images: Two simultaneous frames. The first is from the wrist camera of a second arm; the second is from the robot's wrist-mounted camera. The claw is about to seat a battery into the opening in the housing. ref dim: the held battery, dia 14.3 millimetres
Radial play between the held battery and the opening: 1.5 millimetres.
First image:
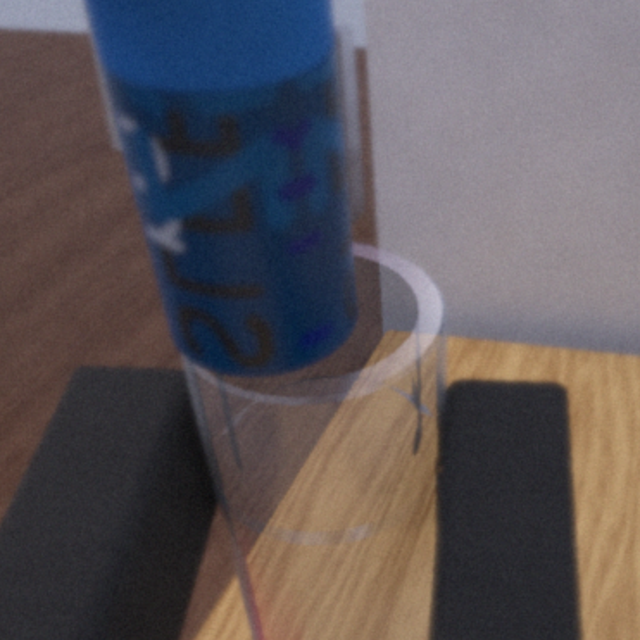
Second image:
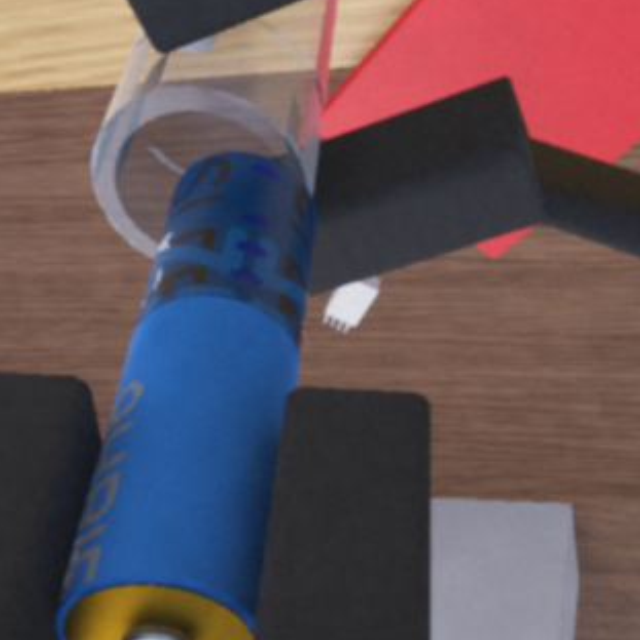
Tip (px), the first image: [265, 320]
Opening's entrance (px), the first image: [313, 311]
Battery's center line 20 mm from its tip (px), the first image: [223, 70]
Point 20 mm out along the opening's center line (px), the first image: [285, 73]
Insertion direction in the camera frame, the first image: [-0.03, 0.74, 0.68]
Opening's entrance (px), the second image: [201, 189]
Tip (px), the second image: [244, 212]
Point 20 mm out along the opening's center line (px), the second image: [167, 319]
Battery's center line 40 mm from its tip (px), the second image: [182, 526]
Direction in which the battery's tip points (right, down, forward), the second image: [0.03, -0.71, 0.70]
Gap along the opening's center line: 2 mm
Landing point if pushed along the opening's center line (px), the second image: [246, 203]
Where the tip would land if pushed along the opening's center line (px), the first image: [268, 336]
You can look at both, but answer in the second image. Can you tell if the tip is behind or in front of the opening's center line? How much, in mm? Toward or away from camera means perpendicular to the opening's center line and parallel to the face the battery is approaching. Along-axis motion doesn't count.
0 mm
